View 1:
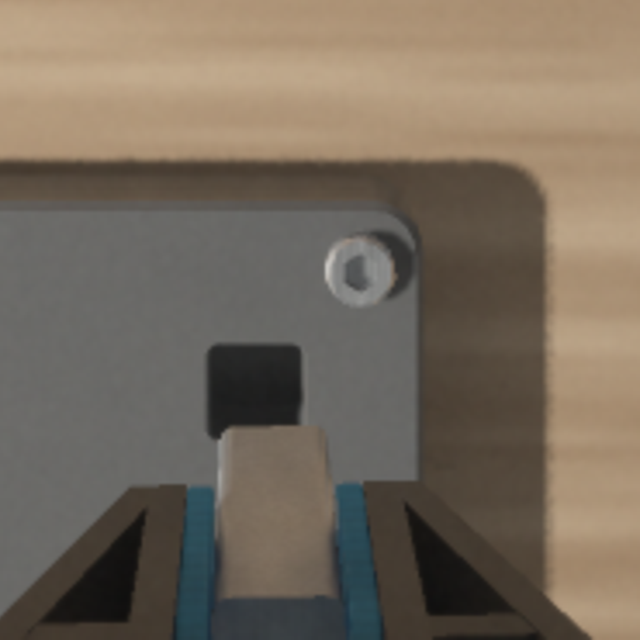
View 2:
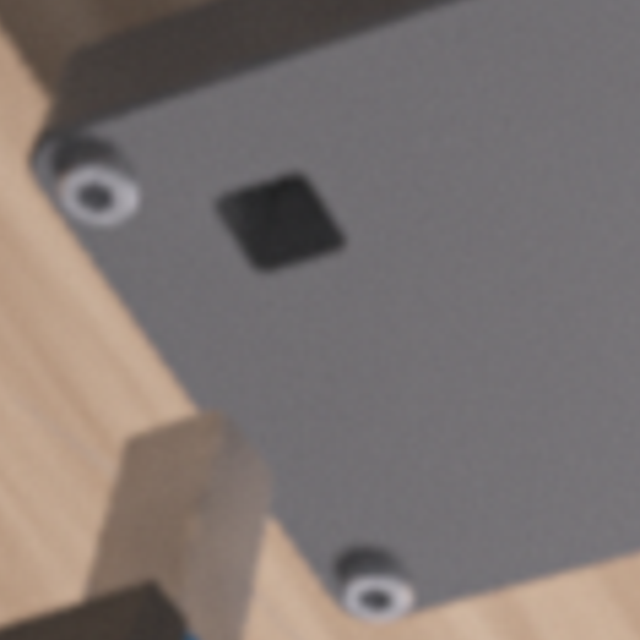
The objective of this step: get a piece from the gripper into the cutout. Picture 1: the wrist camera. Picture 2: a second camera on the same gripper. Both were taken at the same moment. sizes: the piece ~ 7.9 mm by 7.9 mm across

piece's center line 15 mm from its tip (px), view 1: [276, 565]

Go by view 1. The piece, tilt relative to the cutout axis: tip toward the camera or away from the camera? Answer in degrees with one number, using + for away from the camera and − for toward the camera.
0
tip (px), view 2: [199, 462]
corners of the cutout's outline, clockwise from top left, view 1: [207, 344], [304, 344], [304, 441], [207, 440]
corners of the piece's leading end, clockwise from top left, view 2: [117, 438], [222, 405], [281, 485], [178, 517]
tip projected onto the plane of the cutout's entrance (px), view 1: [272, 379]
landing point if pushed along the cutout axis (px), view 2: [257, 215]
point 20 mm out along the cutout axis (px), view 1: [256, 481]
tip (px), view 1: [274, 480]
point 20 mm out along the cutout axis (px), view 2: [232, 436]
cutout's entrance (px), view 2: [278, 223]
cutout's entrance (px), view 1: [256, 392]

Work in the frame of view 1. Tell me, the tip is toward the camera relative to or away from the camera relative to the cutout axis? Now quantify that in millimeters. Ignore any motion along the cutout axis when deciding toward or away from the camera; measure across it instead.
toward, 1 mm
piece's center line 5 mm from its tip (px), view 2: [185, 526]

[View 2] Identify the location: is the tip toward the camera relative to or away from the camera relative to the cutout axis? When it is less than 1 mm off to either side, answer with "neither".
neither
